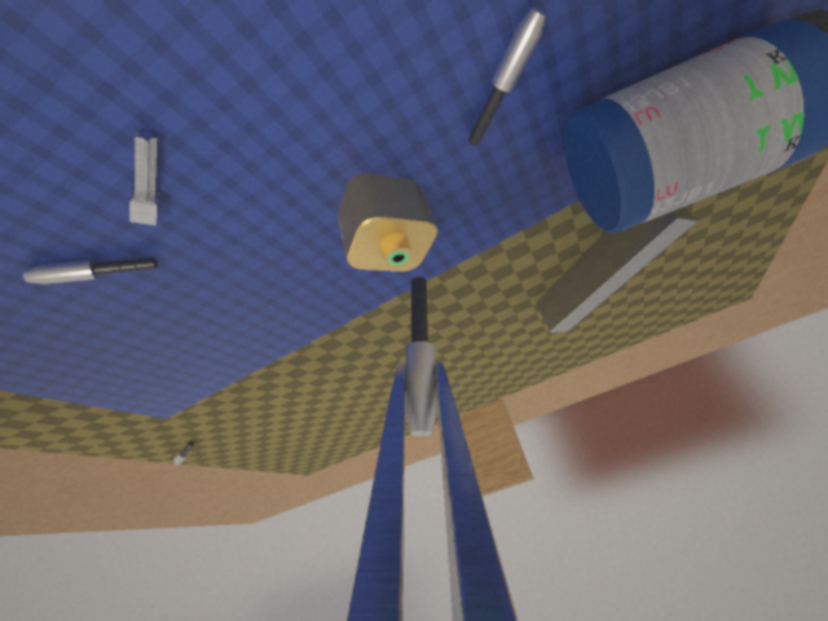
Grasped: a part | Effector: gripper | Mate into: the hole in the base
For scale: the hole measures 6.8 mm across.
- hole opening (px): [398, 258]
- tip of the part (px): [418, 279]
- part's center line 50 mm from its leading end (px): [420, 401]
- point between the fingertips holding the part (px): [420, 366]
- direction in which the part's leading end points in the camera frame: [0.00, -0.86, 0.51]
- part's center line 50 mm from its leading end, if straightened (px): [456, 396]
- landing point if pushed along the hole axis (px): [396, 209]
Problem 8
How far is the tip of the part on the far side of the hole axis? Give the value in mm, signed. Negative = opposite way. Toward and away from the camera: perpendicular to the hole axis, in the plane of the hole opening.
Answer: -34
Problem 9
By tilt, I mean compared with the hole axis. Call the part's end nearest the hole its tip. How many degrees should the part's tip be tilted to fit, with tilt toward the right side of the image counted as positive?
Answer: -14°
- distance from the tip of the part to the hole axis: 34 mm
